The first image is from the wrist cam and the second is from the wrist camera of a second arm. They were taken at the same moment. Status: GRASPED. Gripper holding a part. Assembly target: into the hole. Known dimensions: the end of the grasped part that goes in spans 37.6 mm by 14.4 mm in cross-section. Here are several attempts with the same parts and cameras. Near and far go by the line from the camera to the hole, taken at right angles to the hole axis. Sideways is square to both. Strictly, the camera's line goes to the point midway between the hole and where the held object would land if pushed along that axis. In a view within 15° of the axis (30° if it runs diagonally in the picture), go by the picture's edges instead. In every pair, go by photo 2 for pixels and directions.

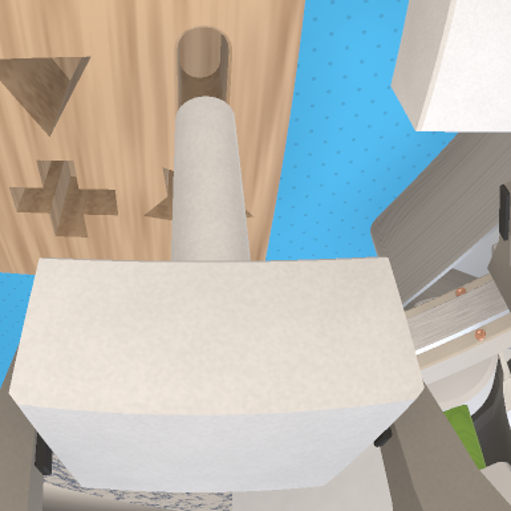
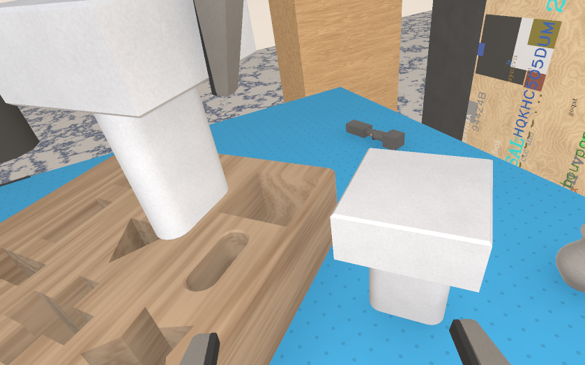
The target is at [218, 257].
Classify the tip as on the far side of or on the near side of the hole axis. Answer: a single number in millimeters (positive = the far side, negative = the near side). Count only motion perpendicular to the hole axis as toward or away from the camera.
-1.3
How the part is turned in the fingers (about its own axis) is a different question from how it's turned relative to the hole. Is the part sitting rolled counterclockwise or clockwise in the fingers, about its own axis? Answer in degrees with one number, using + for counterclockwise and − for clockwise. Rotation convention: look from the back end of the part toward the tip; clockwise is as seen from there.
0.1
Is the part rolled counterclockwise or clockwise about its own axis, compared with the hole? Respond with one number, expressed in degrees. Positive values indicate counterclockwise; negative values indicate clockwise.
0.0
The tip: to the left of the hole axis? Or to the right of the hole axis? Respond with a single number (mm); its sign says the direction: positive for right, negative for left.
-1.8
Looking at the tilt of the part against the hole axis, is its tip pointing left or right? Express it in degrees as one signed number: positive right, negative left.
0.4
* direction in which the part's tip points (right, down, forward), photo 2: [0.11, 0.79, 0.61]
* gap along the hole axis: 29.6 mm

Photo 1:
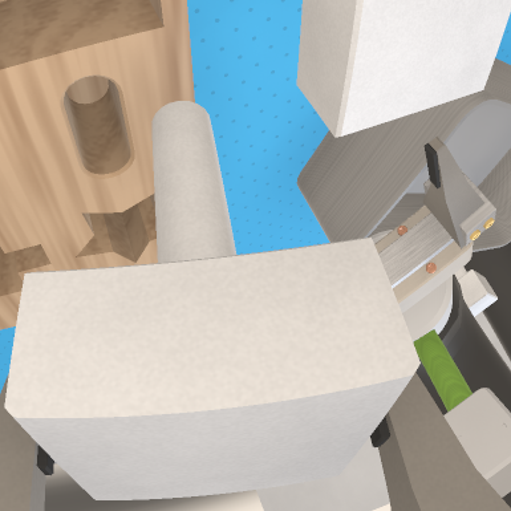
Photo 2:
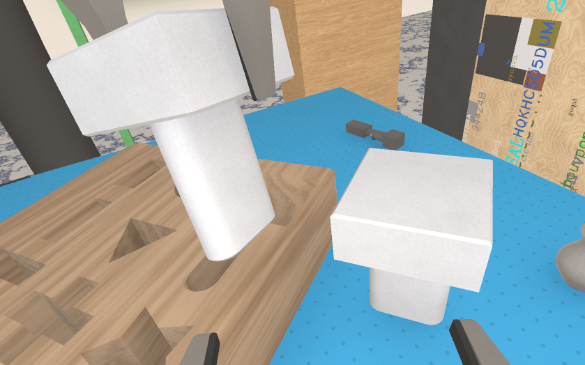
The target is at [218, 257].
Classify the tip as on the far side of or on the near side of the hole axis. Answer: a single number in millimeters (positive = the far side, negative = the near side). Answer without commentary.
-13.6
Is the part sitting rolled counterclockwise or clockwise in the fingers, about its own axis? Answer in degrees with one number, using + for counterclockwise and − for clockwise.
4.0
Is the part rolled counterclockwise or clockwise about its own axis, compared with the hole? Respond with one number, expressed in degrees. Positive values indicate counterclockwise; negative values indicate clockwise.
-1.6
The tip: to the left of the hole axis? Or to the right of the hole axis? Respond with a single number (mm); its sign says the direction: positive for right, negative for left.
13.4
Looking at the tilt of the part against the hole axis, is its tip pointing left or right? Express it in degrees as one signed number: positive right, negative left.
2.6
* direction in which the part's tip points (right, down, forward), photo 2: [0.24, 0.89, 0.39]
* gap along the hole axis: 18.4 mm
